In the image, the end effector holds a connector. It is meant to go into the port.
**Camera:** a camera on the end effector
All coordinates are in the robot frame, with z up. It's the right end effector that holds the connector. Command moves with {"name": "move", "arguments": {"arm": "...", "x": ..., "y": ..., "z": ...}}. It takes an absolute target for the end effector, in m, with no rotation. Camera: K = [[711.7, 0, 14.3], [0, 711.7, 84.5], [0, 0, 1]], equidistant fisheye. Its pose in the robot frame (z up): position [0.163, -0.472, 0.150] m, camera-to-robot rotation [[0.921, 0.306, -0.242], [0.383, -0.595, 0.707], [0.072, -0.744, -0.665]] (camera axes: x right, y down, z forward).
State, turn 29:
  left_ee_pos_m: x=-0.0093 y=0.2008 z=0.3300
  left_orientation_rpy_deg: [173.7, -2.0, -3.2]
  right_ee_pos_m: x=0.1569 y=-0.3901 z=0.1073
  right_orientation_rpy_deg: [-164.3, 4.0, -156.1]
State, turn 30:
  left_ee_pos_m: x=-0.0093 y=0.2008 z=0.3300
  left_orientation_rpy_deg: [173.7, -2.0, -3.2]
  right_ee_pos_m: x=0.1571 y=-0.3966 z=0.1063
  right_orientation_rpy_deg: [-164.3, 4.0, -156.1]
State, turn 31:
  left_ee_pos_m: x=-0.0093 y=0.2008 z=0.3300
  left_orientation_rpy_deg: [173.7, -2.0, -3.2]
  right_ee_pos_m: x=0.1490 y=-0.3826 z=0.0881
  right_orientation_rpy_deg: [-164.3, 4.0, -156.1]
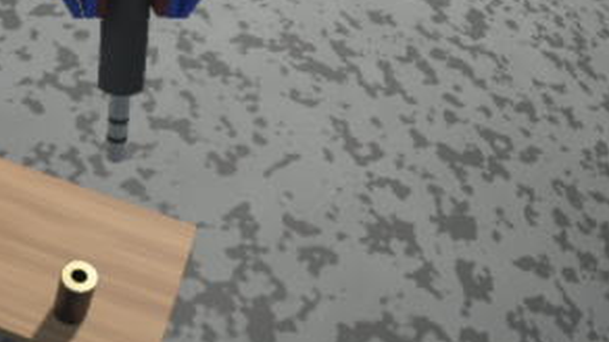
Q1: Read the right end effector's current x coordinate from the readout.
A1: 0.1490 m
